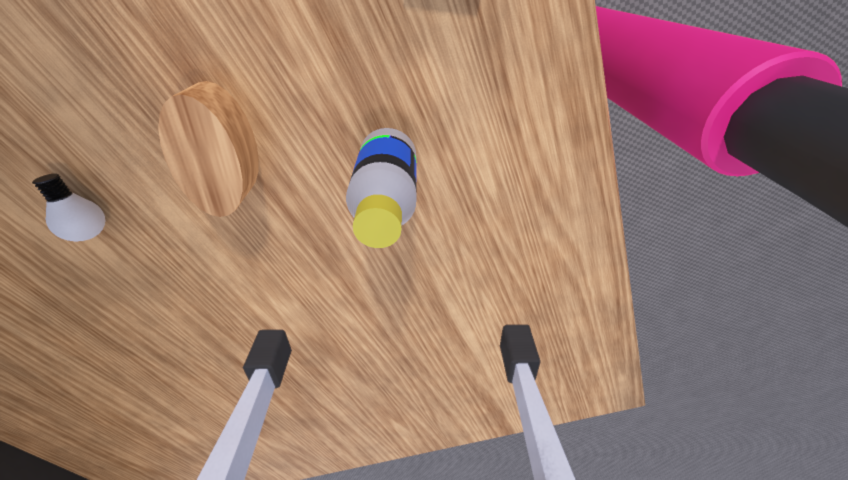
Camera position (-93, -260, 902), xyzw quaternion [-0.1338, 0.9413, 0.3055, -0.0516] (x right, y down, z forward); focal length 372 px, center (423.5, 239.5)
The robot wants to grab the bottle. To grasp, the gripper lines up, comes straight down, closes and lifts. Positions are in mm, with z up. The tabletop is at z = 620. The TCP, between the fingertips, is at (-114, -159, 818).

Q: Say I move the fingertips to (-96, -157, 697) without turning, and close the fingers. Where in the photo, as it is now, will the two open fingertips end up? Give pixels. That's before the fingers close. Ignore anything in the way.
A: (314, 174) and (435, 172)

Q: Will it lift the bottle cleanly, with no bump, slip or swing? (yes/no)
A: no

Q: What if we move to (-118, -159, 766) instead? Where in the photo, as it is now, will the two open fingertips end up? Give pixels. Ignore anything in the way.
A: (330, 250) and (489, 247)

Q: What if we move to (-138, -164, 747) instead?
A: (378, 228) and (524, 226)

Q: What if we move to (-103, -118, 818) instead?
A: (254, 399) and (435, 395)

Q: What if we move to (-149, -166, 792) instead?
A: (397, 292) and (577, 289)
